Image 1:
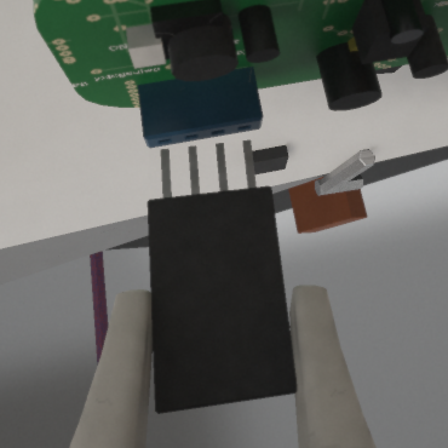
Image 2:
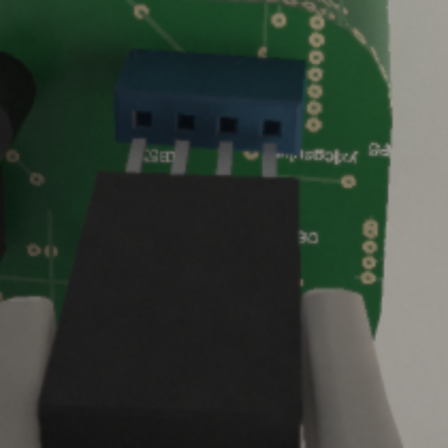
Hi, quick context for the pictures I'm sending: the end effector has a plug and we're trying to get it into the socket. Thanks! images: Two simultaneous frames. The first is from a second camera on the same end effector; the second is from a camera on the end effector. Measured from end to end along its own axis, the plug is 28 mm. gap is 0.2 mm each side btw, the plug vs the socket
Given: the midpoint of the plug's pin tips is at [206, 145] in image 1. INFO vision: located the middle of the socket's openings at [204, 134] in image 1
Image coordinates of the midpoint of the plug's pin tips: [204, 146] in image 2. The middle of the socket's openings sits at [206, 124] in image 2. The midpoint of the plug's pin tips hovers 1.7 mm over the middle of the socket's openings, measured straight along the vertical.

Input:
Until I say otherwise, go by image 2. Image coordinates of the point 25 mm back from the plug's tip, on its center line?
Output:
[174, 398]
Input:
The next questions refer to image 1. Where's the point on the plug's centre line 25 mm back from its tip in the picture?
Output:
[224, 367]
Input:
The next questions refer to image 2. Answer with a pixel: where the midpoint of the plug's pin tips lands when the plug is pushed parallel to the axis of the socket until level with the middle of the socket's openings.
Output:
[207, 135]
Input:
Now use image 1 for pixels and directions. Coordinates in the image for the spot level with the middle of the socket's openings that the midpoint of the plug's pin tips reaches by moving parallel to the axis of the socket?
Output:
[204, 132]
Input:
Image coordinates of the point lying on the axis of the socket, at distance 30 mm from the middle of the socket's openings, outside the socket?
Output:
[245, 397]
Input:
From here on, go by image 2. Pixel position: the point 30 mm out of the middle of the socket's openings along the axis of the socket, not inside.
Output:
[132, 414]
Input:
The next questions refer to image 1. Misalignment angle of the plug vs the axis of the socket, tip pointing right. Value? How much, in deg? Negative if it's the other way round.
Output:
4
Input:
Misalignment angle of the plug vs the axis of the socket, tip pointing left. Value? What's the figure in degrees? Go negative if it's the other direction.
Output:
-4
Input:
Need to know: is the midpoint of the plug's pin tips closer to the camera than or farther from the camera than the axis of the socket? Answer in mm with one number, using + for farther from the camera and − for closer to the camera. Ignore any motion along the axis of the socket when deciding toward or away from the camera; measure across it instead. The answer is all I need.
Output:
-1
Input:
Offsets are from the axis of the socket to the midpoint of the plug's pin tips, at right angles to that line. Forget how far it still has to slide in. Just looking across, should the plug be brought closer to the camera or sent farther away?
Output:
farther away
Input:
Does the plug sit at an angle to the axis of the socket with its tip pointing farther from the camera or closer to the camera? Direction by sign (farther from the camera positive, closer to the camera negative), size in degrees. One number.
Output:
2
